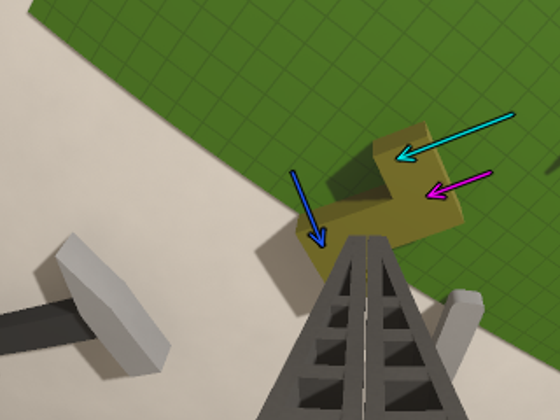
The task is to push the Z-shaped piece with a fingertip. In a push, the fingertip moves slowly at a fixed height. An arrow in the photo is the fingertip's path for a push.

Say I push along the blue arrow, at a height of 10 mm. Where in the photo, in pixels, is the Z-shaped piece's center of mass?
(379, 219)

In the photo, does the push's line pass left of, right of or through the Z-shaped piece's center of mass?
Left of it

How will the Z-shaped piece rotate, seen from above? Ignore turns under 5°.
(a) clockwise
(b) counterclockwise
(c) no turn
b
